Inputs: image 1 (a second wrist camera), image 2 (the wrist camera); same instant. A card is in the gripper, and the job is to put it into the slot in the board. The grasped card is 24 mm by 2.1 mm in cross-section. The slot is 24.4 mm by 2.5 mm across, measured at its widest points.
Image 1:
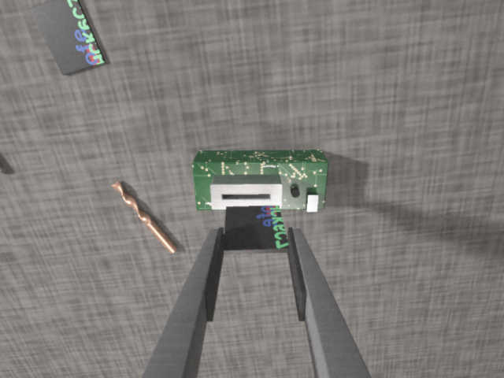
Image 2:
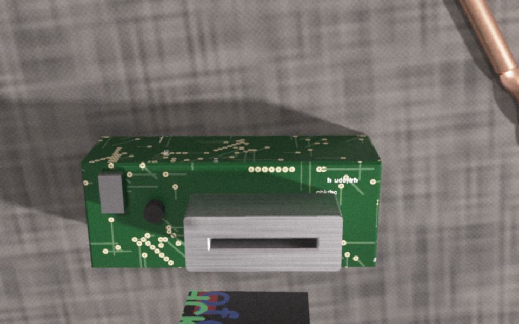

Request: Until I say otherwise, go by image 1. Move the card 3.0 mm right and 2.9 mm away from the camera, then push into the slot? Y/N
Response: No. That move goes the wrong way. Swing the card's rear end 3 degrees toward the camera, pivoting on its leading end. Shift the card 3.0 mm left and 2.9 mm away from the camera. Then guide it straight in.
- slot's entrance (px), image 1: (246, 197)
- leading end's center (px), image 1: (252, 207)
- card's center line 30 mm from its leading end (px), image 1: (256, 248)
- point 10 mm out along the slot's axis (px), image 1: (246, 205)
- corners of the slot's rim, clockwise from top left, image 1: (222, 195), (270, 194), (270, 199), (222, 199)
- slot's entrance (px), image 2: (263, 244)
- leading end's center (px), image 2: (248, 295)
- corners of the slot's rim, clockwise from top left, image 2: (209, 239), (317, 238), (316, 249), (209, 249)
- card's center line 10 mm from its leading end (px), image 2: (245, 320)
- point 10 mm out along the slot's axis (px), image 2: (263, 265)
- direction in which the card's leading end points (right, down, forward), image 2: [0.04, -0.28, 0.96]
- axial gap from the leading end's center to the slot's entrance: 17.4 mm
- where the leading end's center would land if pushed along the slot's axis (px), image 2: (250, 255)
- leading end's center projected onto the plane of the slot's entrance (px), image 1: (252, 191)
